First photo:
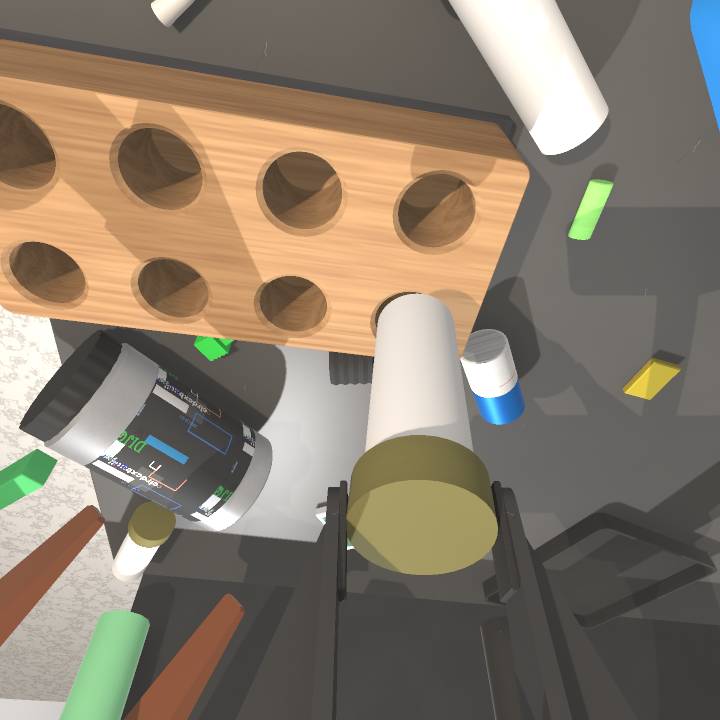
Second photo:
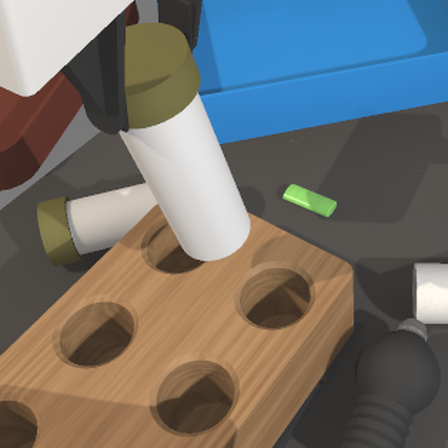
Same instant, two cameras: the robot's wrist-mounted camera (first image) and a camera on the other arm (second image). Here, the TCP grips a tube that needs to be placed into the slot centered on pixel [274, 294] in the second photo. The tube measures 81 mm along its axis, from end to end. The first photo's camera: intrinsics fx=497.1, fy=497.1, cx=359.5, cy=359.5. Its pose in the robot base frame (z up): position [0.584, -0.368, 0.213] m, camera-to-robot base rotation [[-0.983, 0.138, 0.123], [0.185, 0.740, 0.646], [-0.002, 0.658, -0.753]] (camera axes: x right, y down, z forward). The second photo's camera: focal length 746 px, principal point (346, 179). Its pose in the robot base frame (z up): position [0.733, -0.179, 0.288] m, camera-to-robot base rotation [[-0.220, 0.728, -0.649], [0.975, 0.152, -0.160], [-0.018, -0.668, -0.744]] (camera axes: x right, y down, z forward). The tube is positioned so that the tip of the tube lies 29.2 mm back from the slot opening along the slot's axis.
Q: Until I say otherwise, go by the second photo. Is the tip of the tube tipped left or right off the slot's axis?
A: right
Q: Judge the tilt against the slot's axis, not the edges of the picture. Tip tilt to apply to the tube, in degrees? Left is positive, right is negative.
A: +8°
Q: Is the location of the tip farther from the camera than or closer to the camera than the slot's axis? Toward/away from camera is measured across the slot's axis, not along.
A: farther
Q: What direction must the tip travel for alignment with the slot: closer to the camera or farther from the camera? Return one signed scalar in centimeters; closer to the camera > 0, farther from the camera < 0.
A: 1.16
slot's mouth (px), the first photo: (408, 322)
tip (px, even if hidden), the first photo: (415, 326)
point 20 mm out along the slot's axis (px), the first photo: (411, 354)
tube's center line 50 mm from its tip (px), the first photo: (417, 427)
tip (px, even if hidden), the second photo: (216, 232)
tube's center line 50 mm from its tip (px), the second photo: (170, 136)
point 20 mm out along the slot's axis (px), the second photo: (269, 263)
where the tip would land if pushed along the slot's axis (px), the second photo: (227, 278)
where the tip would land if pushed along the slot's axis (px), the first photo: (409, 280)
